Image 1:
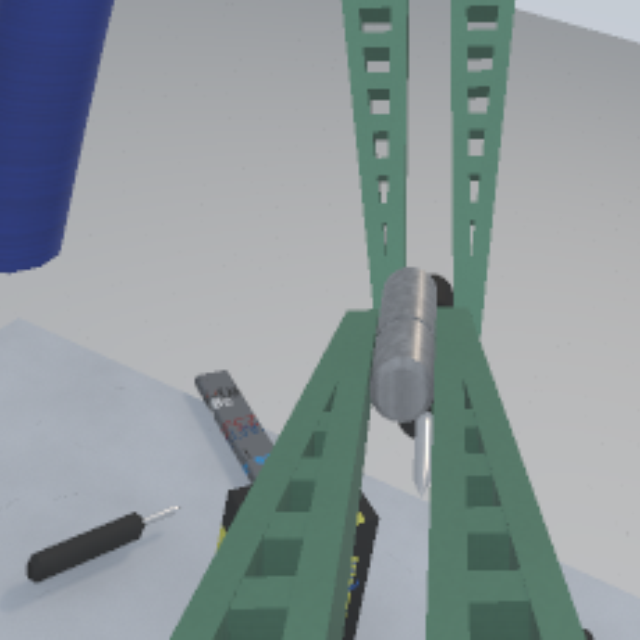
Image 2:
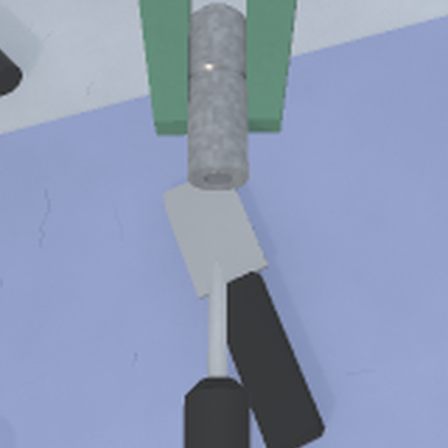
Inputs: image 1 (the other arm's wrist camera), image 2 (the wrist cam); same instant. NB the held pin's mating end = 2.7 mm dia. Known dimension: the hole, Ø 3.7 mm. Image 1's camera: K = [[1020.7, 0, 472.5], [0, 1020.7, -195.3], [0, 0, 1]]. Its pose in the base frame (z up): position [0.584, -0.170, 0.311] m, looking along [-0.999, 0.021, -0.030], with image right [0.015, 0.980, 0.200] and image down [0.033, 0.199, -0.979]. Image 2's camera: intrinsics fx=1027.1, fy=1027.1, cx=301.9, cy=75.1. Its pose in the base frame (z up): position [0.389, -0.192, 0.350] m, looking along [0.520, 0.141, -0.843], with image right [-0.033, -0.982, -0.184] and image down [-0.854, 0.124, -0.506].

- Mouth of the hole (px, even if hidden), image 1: (410, 294)
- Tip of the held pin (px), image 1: (421, 495)
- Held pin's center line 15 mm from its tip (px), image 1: (424, 430)
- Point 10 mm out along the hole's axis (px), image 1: (412, 262)
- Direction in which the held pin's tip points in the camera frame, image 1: [0.02, -0.01, -1.00]
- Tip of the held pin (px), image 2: (217, 258)
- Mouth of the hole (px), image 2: (217, 178)
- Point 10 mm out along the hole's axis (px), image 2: (217, 256)
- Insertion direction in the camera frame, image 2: [-0.04, -0.87, 0.49]
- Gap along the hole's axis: 0 mm
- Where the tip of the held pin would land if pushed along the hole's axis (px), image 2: (217, 256)
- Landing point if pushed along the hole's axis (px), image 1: (421, 497)

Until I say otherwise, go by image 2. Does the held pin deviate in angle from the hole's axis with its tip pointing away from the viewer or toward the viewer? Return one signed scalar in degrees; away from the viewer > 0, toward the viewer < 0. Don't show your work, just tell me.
0

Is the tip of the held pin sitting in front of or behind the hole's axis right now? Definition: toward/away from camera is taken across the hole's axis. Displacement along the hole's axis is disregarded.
Behind

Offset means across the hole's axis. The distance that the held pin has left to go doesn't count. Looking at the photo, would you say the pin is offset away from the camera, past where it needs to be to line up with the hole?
Yes

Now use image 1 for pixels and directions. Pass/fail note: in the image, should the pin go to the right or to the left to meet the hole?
To the left
